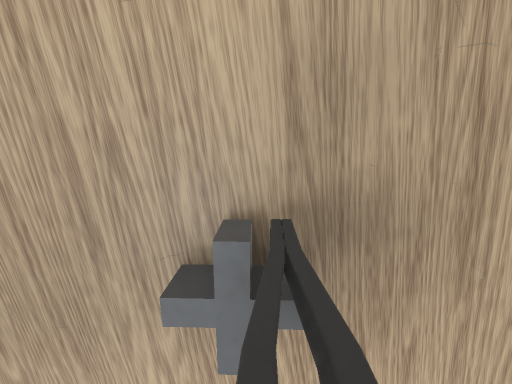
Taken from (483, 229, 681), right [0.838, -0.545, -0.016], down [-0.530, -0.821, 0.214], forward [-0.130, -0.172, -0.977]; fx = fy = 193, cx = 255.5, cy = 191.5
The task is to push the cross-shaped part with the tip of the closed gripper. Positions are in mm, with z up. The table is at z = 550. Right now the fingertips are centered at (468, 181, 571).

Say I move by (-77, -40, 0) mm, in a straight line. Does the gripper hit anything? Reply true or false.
true

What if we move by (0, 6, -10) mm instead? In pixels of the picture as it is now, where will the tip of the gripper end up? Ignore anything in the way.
(273, 217)

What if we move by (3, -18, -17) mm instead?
(294, 238)

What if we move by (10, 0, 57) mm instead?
(327, 289)
